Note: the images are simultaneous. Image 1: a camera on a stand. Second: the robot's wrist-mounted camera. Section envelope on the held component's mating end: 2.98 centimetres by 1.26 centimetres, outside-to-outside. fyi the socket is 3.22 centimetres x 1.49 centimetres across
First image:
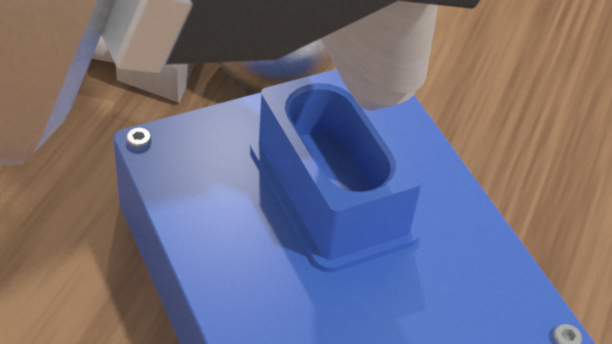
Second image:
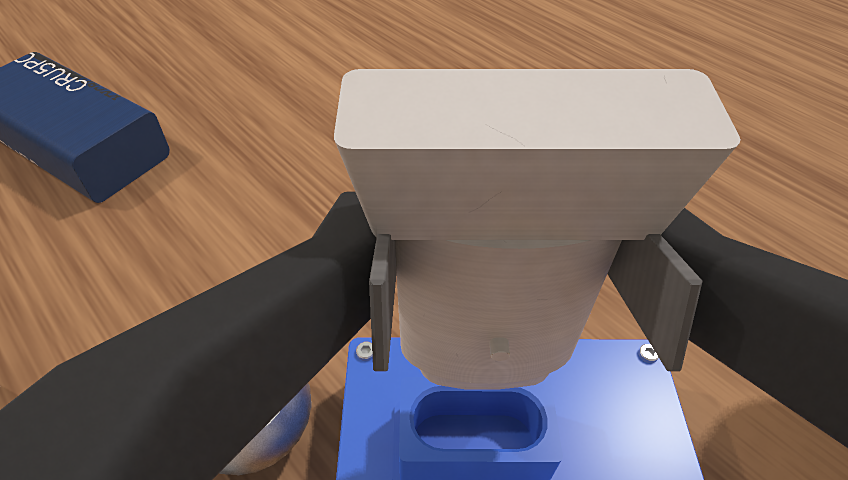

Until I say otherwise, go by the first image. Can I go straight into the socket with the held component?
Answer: Not yet. Move the held component 3.6 mm left and 2.5 mm to the near side. Then push it straight in.
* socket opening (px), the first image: (339, 135)
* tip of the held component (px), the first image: (362, 89)
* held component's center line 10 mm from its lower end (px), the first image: (366, 54)
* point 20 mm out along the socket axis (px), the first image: (348, 67)
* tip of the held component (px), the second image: (481, 378)
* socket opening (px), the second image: (478, 417)
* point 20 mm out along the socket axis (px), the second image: (486, 379)
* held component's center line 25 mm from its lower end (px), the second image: (491, 324)
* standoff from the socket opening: 12.1 mm
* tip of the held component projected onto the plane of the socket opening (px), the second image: (476, 400)
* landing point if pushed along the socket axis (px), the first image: (356, 129)
